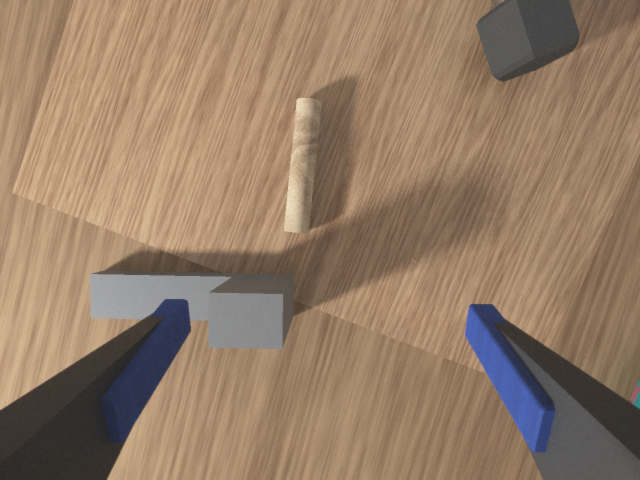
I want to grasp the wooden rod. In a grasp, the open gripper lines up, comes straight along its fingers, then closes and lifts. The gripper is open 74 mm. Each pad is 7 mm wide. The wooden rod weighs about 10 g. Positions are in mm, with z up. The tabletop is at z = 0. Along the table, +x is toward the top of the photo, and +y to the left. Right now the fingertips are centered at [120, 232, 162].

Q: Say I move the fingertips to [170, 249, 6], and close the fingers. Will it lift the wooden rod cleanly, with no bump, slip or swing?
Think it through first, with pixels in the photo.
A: Open fingertips: [245, 177] and [359, 178]
Their height above the table: 6 mm
Way in: clear.
The fingers overlap it by 12 mm from their tips.
Width at the pads: 16 mm
Once gripped, the pads press on it about 5° from head-on.
Weight: about 10 g
Center of mass: [302, 167]
The pads can hold that.
Answer: Yes.

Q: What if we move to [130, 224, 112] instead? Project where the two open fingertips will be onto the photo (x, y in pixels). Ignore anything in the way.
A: [253, 258] and [443, 261]
